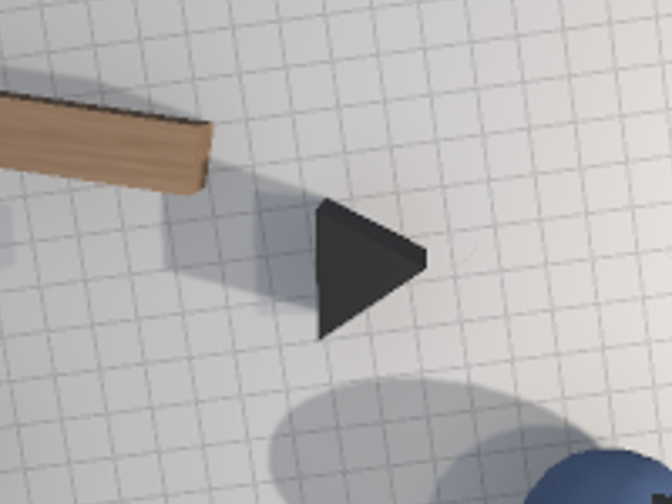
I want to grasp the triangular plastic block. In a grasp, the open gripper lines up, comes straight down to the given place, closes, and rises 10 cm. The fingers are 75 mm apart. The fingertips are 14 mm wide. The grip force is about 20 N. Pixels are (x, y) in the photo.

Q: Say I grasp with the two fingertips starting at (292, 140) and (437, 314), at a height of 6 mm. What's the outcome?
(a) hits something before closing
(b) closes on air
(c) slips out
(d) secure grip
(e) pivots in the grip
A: d
